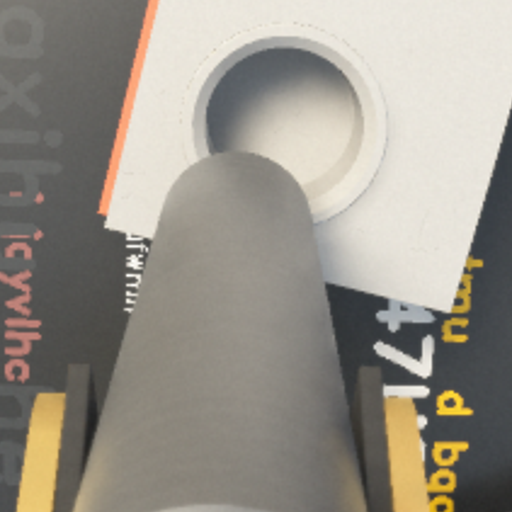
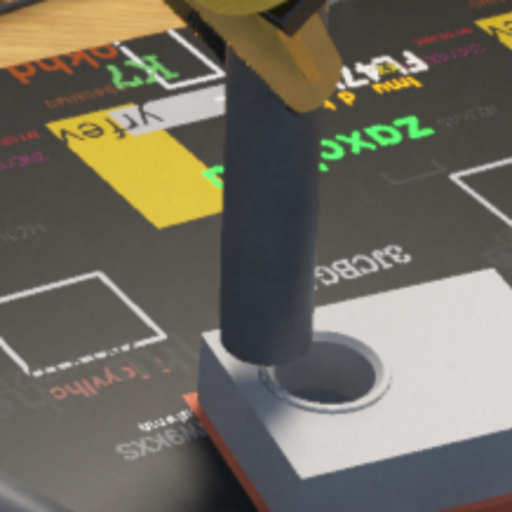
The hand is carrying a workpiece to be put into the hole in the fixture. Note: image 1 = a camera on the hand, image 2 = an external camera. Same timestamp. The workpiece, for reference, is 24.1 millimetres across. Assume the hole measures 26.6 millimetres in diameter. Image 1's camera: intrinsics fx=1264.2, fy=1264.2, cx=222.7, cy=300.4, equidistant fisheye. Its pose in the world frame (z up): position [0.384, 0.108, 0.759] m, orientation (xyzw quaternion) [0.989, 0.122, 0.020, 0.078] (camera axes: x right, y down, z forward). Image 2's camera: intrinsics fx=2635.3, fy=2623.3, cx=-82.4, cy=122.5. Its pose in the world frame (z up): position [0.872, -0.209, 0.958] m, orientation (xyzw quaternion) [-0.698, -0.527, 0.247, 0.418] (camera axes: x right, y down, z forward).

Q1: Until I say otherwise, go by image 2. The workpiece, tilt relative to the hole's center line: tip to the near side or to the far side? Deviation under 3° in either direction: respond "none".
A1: none
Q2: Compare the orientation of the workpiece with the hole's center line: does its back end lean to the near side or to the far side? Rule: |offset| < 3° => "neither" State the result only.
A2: neither
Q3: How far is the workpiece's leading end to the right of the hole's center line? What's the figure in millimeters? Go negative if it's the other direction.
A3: -15.9
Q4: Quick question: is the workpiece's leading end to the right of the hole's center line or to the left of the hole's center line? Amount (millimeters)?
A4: left, 15.9 mm
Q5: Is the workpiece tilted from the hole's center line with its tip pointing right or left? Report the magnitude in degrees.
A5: right, 2°
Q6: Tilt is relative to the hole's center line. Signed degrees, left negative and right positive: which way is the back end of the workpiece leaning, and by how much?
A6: -2°
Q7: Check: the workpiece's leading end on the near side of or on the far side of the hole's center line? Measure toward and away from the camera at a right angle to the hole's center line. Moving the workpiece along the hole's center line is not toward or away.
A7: near side
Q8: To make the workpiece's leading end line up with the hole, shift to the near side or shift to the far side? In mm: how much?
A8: far side, 3.8 mm
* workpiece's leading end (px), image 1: (236, 225)
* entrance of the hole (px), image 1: (284, 128)
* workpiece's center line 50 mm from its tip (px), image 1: (231, 326)
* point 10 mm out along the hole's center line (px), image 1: (287, 136)
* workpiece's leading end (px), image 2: (265, 336)
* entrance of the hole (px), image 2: (325, 366)
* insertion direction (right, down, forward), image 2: [0.01, 0.83, 0.56]
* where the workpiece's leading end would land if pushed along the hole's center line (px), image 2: (263, 369)
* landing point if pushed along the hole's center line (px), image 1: (235, 212)
